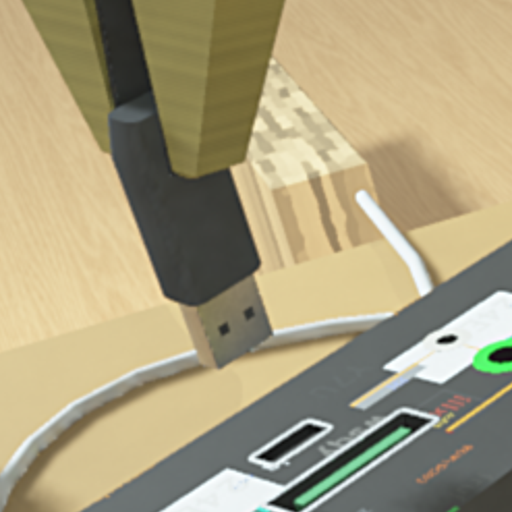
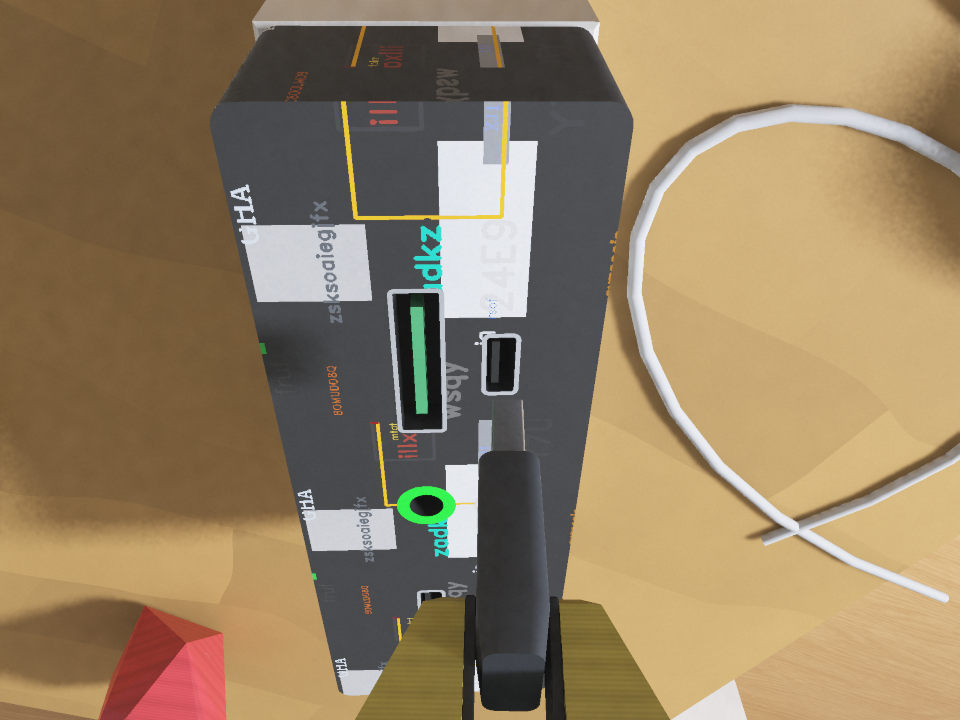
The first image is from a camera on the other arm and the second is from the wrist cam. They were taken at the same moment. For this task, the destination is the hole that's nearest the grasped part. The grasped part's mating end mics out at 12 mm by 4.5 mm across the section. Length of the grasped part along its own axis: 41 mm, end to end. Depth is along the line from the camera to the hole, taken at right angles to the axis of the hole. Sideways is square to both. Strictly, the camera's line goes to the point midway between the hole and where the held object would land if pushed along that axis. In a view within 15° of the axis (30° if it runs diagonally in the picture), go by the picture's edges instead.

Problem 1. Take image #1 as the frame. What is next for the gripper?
Tilt the grasped part's tail end 3 degrees away from the camera, pivoting on its tip. Shift the grasped part 3.0 mm right and 2.6 mm away from the camera. Then slide it straight in.
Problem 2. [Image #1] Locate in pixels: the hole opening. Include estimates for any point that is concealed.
(291, 443)
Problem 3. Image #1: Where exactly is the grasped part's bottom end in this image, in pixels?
(237, 349)
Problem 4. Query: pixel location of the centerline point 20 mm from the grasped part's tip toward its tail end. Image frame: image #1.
(197, 235)
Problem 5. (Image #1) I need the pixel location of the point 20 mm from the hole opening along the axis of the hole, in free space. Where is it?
(253, 335)
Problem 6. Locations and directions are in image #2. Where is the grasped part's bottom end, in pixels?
(506, 427)
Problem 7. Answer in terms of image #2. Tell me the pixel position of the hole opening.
(500, 365)
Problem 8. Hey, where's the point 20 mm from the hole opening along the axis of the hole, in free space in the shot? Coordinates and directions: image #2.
(508, 448)
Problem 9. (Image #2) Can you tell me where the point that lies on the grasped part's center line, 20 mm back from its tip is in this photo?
(508, 531)
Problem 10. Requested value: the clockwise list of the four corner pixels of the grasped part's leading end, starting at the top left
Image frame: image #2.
(492, 398), (522, 398), (519, 455), (490, 455)
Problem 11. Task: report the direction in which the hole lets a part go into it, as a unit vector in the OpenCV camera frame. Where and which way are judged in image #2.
[-0.04, -0.64, 0.77]
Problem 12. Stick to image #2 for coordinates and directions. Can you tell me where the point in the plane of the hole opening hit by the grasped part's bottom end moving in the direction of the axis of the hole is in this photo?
(499, 348)
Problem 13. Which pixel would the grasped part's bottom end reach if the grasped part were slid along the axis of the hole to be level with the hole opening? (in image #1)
(275, 455)
